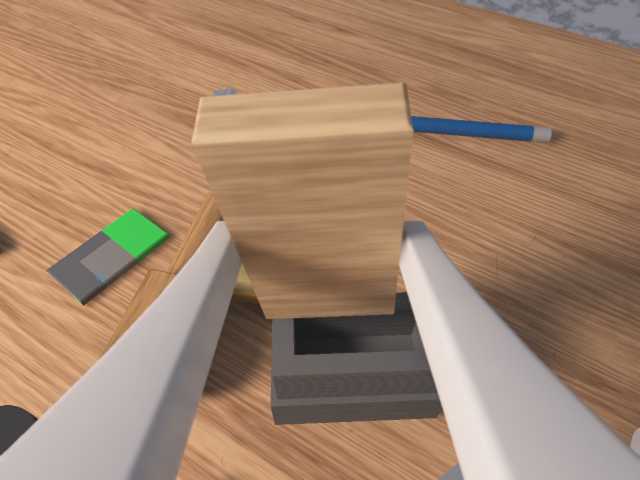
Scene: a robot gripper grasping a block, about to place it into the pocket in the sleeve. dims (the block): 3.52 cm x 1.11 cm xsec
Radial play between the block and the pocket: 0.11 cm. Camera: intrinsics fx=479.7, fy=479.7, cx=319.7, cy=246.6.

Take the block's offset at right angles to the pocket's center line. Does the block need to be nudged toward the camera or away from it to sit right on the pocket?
Toward it
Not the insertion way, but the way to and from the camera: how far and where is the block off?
5.7 mm too far from the camera
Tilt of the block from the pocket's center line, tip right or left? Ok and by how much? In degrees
4 deg right
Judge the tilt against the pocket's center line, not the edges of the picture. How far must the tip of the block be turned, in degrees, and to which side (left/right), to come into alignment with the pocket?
4 degrees, left
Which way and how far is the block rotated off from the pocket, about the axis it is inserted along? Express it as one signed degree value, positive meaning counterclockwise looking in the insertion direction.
-2°
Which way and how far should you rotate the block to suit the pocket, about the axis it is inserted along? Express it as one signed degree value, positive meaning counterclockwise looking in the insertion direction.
+2°
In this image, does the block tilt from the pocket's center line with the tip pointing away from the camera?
yes
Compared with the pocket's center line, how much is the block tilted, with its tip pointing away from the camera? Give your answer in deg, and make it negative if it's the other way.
5
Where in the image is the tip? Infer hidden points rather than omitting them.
(329, 299)
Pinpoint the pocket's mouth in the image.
(359, 331)
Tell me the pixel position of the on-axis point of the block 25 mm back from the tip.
(322, 253)
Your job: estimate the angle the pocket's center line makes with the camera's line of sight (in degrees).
28
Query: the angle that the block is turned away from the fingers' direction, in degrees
60
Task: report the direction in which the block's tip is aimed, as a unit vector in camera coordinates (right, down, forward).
[0.08, 0.54, 0.84]
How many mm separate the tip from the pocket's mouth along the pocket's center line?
6.2 mm
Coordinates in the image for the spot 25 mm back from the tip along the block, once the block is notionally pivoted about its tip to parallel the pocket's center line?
(331, 246)
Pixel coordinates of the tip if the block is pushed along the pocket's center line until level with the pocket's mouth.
(329, 310)
